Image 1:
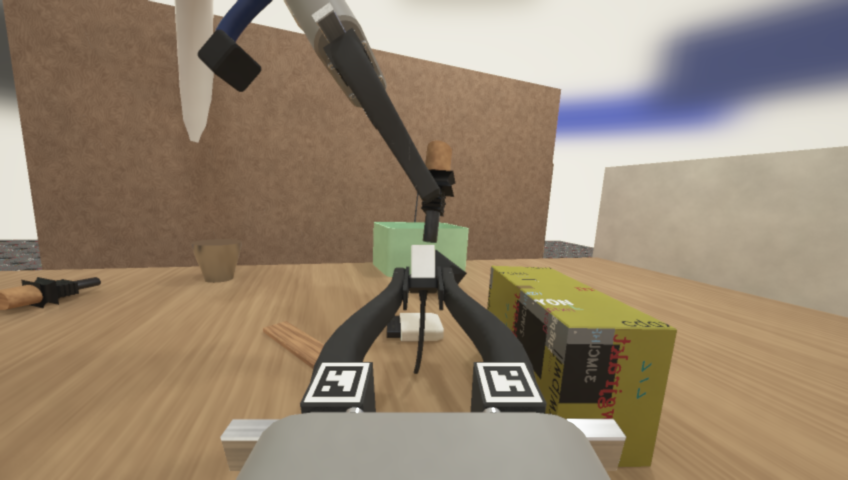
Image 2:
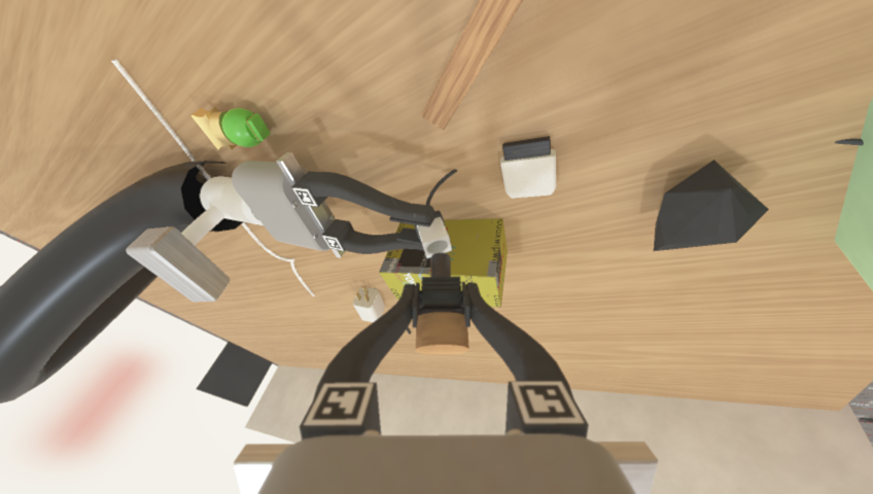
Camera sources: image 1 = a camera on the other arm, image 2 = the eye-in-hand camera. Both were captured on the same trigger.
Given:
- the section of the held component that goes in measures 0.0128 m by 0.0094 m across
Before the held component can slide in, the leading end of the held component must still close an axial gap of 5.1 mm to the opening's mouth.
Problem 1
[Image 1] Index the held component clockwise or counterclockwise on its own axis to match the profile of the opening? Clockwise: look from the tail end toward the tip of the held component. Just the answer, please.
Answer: counterclockwise
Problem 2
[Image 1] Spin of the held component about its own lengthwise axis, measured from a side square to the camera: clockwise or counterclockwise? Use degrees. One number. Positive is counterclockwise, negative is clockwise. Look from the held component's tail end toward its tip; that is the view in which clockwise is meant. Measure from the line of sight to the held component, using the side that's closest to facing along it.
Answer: -8
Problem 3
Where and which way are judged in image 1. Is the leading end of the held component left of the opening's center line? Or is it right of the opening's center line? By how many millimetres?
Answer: 4 mm right
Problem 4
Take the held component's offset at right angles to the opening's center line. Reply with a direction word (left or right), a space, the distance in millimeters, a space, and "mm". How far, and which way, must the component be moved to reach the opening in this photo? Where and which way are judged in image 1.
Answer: left 4 mm
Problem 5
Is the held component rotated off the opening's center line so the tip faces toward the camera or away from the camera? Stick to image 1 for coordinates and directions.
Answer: away
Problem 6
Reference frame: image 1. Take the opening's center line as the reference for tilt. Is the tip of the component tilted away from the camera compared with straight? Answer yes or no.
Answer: yes
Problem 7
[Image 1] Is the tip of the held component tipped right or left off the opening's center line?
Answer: left
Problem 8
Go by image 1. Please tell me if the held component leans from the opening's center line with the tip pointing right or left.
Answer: left
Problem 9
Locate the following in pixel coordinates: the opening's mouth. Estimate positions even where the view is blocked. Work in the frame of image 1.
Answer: (423, 249)
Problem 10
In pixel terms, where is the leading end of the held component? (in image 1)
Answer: (429, 241)
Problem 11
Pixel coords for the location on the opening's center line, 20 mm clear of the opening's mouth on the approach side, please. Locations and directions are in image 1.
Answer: (423, 220)
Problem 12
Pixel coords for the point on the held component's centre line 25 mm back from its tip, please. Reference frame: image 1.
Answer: (433, 203)
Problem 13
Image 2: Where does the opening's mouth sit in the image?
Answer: (437, 247)
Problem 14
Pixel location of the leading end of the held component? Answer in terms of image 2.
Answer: (440, 256)
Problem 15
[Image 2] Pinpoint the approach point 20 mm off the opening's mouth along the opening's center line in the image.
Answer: (445, 268)
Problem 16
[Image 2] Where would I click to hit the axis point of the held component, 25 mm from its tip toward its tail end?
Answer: (441, 290)
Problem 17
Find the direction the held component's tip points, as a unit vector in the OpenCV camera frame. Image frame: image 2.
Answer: [0.00, -0.79, 0.61]
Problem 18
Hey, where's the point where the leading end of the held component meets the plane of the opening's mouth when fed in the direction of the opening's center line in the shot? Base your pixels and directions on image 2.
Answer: (438, 251)
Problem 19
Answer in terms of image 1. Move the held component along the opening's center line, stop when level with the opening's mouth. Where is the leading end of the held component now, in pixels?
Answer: (429, 249)
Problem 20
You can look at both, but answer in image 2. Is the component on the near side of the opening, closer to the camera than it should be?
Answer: No
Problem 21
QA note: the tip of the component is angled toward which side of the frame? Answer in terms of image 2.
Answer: Right
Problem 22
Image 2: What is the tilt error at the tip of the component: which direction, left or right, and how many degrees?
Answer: Right, 15°
